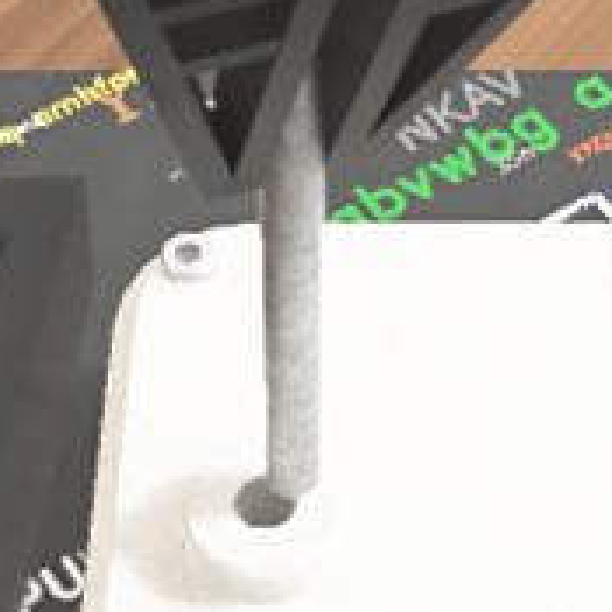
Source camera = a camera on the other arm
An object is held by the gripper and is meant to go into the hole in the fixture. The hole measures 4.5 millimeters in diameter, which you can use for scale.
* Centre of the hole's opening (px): (265, 502)
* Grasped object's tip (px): (293, 472)
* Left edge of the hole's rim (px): (233, 504)
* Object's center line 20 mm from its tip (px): (292, 312)
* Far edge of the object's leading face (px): (292, 448)
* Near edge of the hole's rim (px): (266, 528)
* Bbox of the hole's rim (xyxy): [234, 475, 296, 528]
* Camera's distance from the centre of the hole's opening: 21.5 cm
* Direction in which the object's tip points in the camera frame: [-0.08, 0.71, 0.70]
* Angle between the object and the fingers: 19 degrees
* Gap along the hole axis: 2.0 mm
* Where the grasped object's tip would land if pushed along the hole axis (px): (294, 489)
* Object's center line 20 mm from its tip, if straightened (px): (284, 296)
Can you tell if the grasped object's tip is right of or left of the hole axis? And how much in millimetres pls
2.1 mm right
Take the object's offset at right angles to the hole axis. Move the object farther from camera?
No
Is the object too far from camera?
Yes
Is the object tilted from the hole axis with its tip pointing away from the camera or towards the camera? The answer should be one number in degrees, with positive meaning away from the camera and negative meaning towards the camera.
4
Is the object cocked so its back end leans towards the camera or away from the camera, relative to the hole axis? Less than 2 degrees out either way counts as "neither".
Towards
